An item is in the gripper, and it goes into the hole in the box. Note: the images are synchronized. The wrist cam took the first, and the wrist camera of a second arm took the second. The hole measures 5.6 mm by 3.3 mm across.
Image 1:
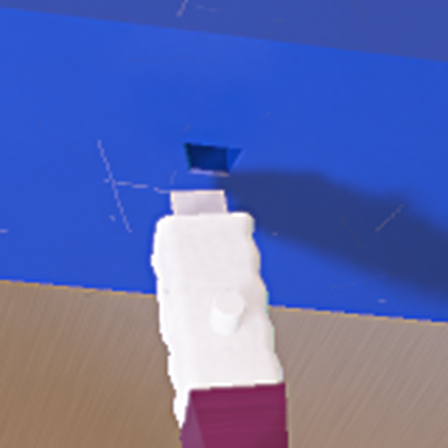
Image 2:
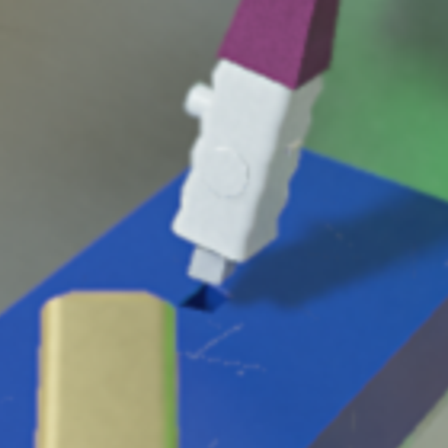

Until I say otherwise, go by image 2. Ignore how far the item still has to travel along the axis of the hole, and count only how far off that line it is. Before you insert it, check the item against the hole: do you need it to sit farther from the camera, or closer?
Farther
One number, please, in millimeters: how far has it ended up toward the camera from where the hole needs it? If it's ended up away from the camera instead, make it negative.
+1.9 mm
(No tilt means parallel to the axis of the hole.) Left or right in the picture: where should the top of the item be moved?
Left
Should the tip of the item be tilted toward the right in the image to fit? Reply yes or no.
yes
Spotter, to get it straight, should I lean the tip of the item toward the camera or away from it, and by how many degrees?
Away from the camera, 5°
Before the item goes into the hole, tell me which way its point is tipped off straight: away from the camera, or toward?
Toward
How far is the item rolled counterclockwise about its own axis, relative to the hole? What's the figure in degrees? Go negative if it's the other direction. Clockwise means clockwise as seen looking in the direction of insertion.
3
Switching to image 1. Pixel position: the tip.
(195, 200)
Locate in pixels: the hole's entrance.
(211, 160)
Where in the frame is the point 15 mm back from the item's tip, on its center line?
(217, 328)
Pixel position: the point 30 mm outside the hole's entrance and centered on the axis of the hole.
(216, 399)
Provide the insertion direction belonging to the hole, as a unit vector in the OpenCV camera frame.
[-0.03, -0.78, 0.63]
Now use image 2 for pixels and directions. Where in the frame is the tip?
(213, 272)
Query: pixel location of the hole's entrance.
(207, 298)
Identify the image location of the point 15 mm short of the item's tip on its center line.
(250, 144)
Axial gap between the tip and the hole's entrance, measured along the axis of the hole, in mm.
4.5 mm
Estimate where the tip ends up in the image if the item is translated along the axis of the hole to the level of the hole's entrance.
(209, 309)
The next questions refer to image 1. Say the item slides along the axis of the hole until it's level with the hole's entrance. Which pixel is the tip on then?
(194, 168)
